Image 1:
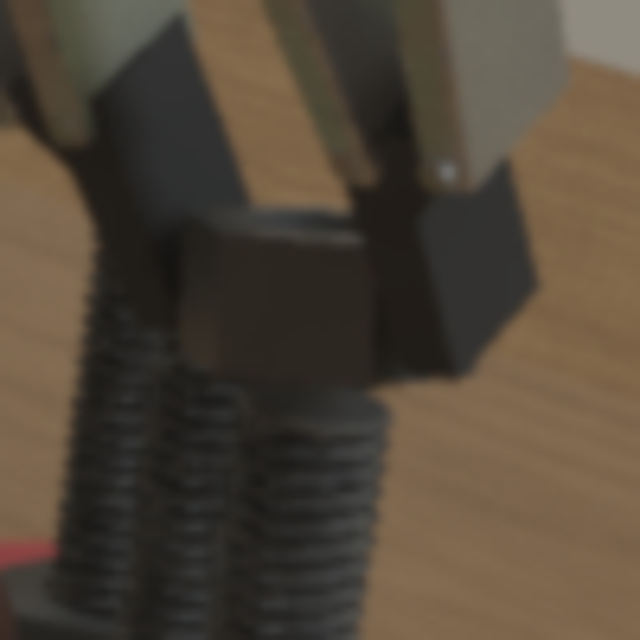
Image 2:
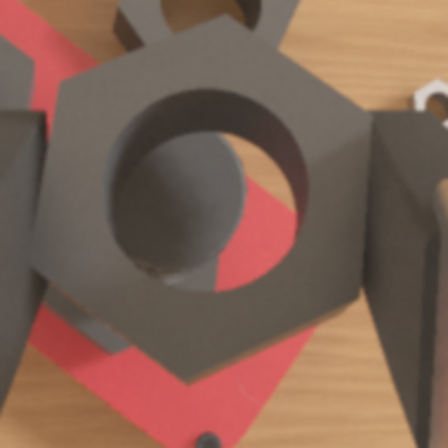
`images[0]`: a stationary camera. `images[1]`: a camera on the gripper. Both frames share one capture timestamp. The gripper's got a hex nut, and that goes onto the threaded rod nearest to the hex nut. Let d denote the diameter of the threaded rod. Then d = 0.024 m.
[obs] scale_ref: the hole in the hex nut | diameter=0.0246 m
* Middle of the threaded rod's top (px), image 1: (316, 400)
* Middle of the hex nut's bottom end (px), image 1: (325, 363)
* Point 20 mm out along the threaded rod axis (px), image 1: (335, 270)
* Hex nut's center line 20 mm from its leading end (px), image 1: (332, 226)
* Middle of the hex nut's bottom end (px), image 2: (206, 218)
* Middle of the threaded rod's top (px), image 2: (169, 189)
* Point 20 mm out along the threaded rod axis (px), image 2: (187, 164)
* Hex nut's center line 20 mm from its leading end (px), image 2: (206, 187)
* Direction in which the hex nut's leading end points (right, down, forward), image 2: [-0.06, 0.32, 0.95]
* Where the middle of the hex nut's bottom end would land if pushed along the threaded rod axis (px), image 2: (198, 226)
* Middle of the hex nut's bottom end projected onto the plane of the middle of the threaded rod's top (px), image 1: (317, 414)
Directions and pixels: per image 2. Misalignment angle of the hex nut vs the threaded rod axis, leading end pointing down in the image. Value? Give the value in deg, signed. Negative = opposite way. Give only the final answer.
3
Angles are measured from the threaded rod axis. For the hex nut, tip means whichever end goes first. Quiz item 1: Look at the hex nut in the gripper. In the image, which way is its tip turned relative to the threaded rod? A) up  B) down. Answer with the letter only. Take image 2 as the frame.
B
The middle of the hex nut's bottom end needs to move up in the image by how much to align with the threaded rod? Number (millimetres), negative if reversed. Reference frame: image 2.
5.1
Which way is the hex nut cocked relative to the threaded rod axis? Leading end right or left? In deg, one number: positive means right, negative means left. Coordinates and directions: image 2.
9
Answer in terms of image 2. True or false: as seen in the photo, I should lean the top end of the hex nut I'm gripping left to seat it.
False
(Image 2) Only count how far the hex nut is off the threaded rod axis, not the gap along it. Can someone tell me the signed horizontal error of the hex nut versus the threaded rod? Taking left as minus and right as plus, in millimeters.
+4.4 mm
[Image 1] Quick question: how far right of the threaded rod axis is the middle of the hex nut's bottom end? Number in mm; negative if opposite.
0.4
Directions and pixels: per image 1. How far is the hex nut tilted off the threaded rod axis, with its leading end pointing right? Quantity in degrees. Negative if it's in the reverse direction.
5
